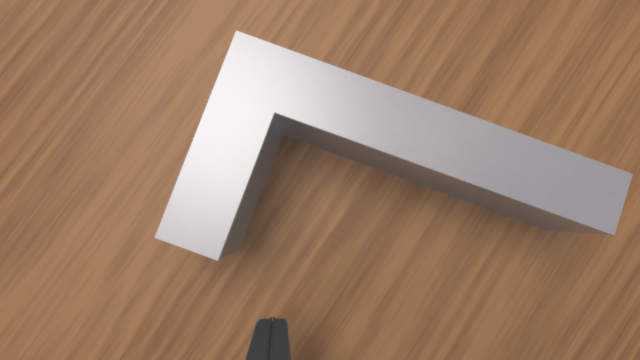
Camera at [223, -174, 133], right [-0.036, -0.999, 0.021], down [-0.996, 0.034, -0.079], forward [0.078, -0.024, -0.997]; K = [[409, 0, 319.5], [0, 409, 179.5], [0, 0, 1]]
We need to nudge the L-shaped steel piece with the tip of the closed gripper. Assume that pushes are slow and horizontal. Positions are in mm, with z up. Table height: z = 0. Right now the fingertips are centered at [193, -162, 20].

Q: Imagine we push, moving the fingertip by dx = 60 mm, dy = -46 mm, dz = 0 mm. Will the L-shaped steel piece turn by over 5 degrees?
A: Yes

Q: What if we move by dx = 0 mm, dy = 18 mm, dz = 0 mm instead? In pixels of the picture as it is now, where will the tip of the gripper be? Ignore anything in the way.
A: [207, 328]

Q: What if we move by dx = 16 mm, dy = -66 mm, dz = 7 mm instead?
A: [521, 259]
